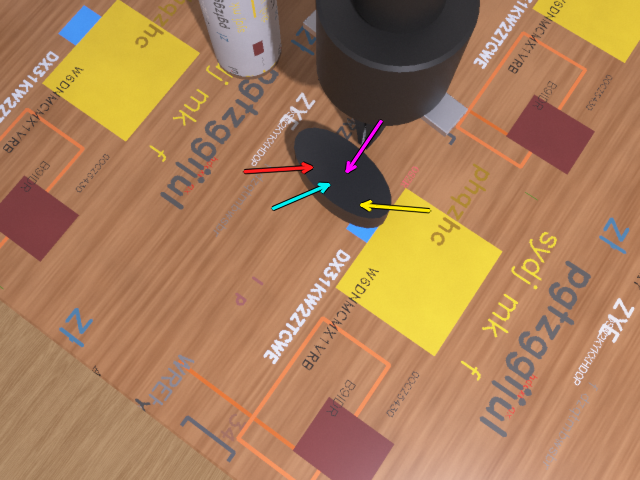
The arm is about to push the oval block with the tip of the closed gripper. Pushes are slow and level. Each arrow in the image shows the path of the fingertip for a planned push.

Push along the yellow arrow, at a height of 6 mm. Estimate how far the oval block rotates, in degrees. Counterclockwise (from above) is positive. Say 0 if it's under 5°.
-19
